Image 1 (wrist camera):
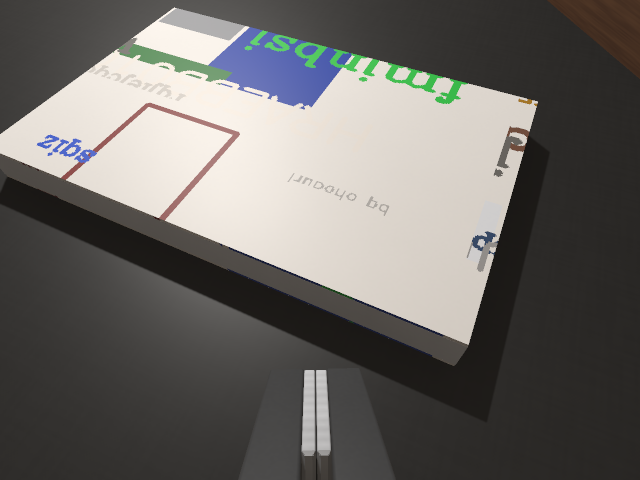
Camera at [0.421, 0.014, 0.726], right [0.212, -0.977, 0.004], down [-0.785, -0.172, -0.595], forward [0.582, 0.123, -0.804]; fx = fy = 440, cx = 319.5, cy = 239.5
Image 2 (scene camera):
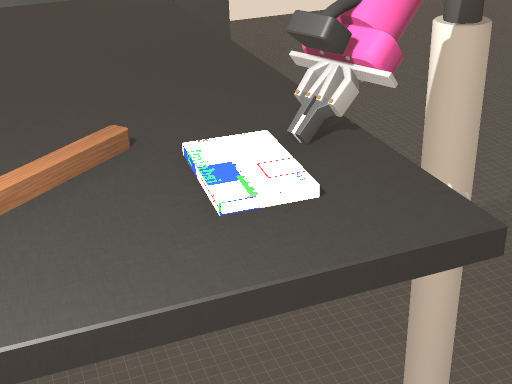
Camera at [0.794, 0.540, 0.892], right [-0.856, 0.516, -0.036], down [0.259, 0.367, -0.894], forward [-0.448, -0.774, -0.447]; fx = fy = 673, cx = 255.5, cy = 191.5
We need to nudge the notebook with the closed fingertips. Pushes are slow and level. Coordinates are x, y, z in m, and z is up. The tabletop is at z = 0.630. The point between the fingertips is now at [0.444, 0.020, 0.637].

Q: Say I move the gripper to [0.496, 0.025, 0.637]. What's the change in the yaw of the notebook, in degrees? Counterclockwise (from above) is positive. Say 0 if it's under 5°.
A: 16

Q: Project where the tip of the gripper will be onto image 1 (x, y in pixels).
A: [341, 208]

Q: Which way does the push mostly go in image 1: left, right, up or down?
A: up

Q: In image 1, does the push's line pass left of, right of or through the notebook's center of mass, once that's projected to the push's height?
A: Right of it
